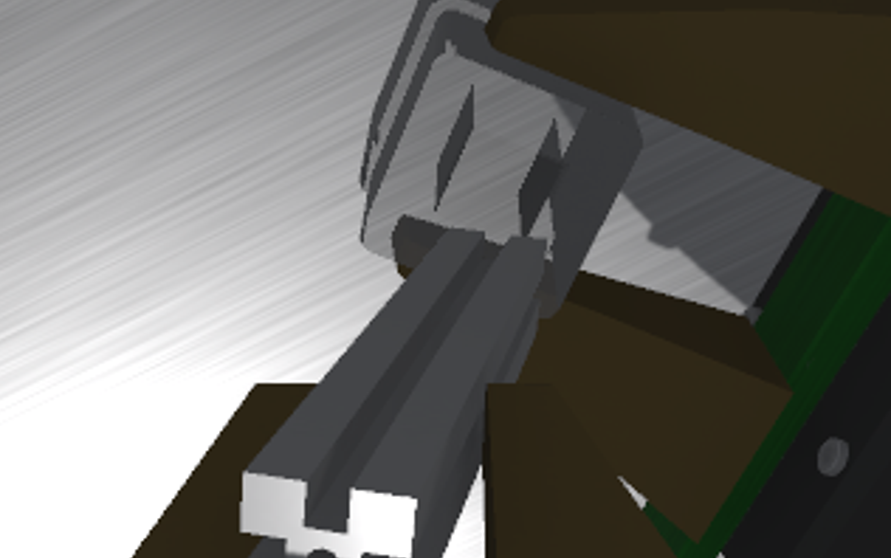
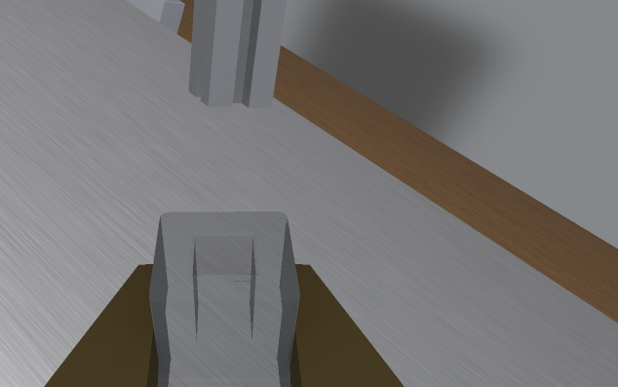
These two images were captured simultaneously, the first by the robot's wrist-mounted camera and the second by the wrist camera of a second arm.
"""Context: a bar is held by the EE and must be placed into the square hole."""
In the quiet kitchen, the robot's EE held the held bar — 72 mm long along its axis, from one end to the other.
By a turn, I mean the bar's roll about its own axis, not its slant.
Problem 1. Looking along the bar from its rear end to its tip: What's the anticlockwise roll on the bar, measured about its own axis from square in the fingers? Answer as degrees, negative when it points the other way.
-4.8
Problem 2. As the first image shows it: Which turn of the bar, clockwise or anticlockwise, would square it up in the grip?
Anticlockwise
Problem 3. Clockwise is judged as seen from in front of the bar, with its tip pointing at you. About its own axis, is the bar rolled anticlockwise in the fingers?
Yes
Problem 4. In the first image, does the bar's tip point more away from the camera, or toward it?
Away
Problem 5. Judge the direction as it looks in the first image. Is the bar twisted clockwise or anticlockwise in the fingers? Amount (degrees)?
Clockwise, 4.8 deg
